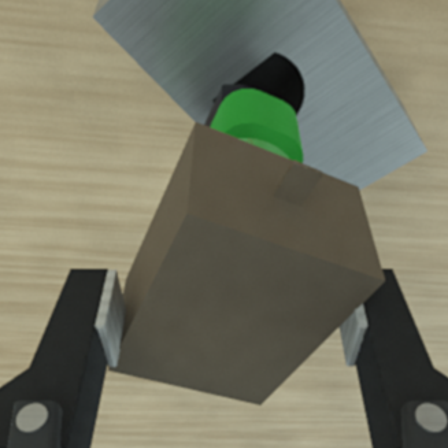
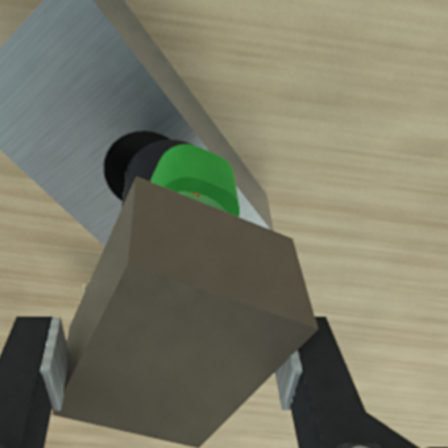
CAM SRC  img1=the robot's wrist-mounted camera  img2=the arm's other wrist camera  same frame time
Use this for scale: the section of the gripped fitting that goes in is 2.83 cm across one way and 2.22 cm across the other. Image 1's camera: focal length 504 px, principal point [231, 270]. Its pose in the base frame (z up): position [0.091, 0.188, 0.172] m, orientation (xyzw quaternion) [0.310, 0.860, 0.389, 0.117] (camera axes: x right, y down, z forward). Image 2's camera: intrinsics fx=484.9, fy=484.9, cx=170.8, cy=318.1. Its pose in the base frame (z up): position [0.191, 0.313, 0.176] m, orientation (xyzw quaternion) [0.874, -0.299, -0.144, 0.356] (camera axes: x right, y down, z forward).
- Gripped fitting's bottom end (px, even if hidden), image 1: [231, 126]
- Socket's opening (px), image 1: [258, 96]
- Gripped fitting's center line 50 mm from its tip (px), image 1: [231, 241]
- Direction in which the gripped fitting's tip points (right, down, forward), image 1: [0.00, -0.73, 0.69]
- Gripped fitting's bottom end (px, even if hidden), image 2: [171, 180]
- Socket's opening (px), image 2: [145, 172]
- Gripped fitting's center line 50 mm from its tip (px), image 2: [171, 291]
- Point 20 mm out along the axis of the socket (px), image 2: [140, 205]
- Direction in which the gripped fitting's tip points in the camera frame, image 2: [0.00, -0.73, 0.69]
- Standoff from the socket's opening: 11 mm
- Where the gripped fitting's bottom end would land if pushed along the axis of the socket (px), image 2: [172, 163]
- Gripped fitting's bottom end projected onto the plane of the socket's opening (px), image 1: [230, 107]
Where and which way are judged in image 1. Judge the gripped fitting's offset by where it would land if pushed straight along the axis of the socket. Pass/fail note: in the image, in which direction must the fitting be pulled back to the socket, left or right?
Right
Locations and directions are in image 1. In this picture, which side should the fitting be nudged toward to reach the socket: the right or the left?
It should be nudged toward the right.
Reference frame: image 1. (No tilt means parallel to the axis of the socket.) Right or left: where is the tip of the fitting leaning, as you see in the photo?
right
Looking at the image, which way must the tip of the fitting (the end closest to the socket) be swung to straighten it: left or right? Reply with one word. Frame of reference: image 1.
left
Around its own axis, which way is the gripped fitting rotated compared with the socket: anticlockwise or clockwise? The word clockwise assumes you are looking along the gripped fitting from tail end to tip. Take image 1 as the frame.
Anticlockwise
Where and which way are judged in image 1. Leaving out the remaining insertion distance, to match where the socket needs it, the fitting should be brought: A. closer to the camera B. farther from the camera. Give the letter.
A
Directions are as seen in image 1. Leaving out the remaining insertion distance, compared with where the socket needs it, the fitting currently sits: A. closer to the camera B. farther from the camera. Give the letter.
B
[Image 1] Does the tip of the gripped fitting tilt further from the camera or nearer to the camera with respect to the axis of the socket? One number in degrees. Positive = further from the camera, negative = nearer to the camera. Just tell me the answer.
2
